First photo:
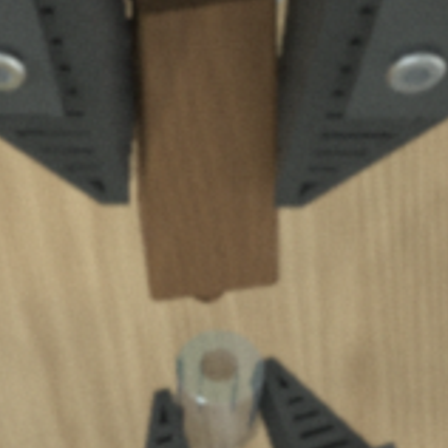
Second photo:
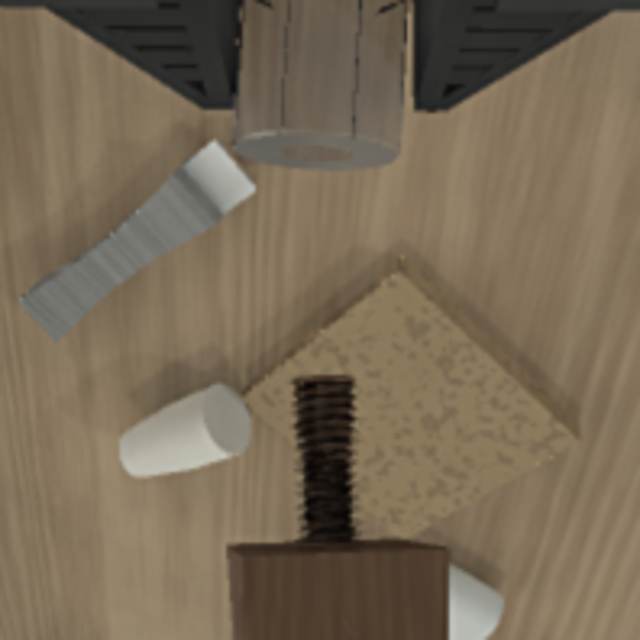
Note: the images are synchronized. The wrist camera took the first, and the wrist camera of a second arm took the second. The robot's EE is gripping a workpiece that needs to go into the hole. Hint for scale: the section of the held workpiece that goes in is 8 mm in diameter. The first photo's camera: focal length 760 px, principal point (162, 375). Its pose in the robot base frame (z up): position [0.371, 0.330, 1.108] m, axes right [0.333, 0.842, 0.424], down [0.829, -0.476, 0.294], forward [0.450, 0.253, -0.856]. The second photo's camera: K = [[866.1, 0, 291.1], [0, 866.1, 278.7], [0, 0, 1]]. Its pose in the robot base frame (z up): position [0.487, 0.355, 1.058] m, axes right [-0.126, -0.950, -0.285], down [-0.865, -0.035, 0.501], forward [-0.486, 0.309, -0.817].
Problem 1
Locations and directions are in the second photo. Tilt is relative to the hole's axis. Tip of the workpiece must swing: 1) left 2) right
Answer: 2
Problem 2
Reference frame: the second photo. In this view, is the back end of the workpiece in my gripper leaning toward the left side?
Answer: No
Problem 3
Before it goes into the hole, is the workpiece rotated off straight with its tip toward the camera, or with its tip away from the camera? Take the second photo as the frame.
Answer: It's rotated with its tip away from the camera.
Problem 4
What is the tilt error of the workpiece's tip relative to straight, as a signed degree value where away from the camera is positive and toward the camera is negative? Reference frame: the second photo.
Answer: +9.6°
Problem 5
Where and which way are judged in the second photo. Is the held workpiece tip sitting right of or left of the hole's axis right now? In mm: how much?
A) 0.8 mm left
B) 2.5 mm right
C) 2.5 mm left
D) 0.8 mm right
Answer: B
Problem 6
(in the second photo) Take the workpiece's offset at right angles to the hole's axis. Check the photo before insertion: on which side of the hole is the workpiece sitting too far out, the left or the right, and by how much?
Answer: The right, 2.5 mm
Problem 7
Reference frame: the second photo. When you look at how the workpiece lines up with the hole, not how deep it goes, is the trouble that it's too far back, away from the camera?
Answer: Yes
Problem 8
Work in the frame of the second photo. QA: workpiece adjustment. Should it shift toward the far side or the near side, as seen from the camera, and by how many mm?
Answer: Near side, 3.1 mm
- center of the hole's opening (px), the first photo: (219, 365)
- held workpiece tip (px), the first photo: (207, 286)
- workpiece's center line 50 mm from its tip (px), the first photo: (203, 117)
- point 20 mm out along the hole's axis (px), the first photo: (222, 313)
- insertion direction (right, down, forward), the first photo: [0.03, 0.51, 0.86]
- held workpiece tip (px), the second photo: (323, 379)
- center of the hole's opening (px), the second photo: (315, 154)
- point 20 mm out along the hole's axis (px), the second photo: (305, 324)
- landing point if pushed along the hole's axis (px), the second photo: (336, 160)
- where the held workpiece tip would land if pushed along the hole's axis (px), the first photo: (204, 357)
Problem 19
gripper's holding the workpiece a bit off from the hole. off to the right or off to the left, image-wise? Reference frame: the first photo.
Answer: to the left
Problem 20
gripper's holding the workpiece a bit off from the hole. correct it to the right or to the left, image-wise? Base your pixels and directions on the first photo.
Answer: to the right
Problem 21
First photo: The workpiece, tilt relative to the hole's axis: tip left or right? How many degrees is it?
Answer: right, 1.4°
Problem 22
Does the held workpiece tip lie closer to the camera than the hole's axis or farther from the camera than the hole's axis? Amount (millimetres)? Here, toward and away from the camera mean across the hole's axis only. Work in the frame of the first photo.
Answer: farther, 2.0 mm
